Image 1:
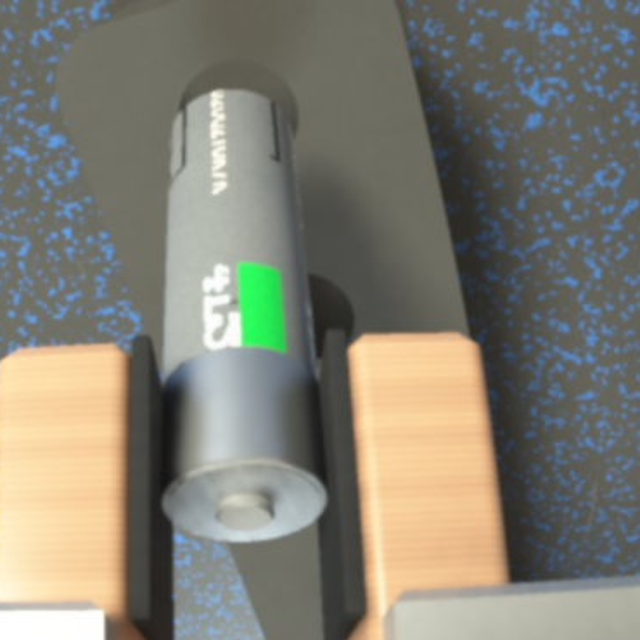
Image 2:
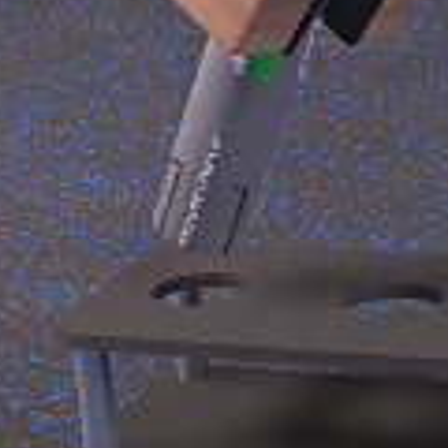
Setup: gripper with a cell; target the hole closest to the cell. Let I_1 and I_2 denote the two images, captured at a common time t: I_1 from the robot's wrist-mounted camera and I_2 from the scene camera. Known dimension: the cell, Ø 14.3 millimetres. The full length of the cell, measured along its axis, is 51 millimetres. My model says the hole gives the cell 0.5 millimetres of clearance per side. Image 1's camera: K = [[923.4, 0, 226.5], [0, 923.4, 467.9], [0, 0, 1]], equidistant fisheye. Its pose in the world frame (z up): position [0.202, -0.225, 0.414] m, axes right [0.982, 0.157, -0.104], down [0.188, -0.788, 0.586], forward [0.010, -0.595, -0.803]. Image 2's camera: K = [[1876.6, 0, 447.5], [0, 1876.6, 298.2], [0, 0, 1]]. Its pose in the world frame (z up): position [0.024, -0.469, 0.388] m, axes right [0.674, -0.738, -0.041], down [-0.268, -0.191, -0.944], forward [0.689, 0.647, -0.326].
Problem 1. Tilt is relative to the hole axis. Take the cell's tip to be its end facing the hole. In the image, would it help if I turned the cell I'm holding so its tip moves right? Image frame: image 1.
Yes
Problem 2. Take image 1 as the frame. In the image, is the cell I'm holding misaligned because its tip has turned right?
No
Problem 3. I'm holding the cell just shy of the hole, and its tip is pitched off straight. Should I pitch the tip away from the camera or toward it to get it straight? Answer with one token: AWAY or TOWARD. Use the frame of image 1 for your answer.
AWAY
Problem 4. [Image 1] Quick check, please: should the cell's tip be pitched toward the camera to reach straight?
No
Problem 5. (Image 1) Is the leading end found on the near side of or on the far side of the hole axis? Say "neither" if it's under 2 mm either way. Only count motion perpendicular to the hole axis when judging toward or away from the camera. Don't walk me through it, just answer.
neither
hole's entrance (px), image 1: (238,117)
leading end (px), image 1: (231,136)
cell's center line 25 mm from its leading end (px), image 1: (237,288)
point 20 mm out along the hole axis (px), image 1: (221,162)
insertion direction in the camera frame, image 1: [0.10, -0.59, 0.80]
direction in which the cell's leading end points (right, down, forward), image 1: [-0.02, -0.85, 0.53]
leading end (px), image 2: (197,232)
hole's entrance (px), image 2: (202,289)
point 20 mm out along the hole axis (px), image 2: (191,161)
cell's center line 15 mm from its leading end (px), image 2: (226,144)
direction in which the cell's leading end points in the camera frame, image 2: [-0.34, 0.85, 0.41]
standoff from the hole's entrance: 0.91 cm
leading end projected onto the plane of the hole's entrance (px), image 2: (202,289)
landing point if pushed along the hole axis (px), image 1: (238,117)
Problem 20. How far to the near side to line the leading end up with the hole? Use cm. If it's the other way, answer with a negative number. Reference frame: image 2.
0.00
